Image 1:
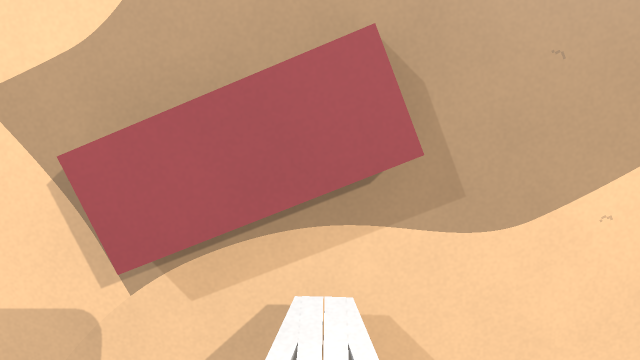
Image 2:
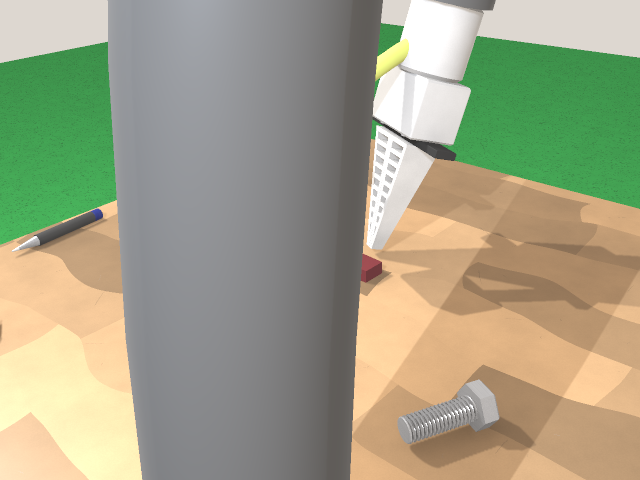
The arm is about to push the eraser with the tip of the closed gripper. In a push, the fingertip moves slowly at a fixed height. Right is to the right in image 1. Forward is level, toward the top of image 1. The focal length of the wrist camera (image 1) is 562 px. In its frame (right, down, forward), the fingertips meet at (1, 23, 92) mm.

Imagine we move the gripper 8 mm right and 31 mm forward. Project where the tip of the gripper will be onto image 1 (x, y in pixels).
(375, 133)

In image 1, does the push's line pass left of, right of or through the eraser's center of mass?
Right of it

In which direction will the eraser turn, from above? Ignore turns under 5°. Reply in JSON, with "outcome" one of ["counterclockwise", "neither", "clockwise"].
{"outcome": "counterclockwise"}
